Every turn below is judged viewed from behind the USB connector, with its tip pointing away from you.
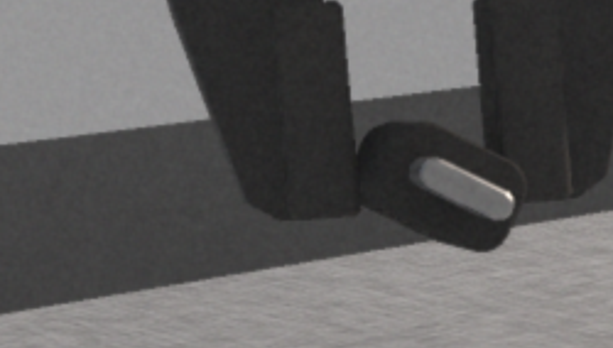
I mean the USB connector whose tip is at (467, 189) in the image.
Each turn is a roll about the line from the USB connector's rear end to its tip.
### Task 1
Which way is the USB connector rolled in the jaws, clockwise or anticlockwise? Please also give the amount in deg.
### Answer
anticlockwise, 30 degrees
